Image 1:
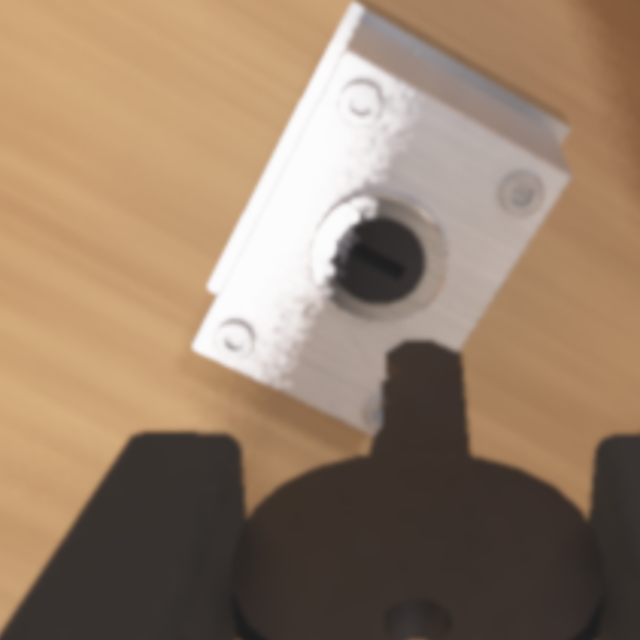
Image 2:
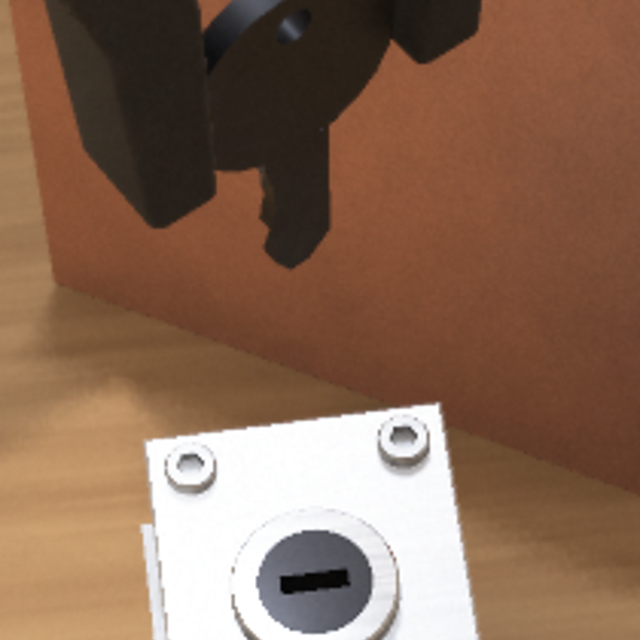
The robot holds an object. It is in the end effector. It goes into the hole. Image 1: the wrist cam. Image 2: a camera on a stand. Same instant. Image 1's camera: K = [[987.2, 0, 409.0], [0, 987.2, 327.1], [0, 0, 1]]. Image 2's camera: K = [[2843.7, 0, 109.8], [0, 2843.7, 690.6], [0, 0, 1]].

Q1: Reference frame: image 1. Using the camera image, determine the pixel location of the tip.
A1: [418, 349]

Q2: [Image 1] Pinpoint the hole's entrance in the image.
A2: [378, 261]

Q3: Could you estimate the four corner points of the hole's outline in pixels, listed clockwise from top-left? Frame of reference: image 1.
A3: [357, 241], [407, 267], [399, 281], [350, 255]

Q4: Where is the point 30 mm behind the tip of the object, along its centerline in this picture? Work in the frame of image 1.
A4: [417, 540]

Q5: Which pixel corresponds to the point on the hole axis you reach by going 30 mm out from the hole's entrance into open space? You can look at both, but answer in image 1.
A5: [364, 351]

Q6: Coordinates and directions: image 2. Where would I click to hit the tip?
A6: [293, 257]

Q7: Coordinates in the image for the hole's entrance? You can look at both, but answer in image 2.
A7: [314, 581]

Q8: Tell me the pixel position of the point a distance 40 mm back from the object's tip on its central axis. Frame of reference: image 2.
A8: [283, 15]

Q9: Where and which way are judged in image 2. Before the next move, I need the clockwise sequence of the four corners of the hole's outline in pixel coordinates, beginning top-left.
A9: [279, 577], [347, 568], [350, 586], [281, 595]

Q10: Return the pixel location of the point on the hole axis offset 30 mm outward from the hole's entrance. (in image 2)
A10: [308, 462]

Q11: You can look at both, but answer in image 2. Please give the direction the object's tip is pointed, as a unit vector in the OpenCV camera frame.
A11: [0.08, 0.42, 0.90]

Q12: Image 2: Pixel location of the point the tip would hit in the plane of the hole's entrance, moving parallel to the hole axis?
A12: [306, 487]

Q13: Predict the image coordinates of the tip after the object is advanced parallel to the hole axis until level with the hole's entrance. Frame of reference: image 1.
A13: [425, 190]

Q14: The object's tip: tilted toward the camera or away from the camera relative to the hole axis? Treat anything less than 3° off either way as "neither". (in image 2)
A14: neither

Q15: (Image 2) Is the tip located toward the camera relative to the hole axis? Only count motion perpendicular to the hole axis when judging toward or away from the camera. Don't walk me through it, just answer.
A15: No

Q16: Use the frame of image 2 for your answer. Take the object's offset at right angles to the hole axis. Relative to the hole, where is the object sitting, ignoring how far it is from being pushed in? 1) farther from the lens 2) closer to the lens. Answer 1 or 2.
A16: 1

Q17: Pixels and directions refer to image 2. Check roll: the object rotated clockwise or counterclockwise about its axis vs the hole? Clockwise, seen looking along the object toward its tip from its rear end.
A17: Counterclockwise

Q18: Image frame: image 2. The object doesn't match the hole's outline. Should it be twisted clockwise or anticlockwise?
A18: clockwise
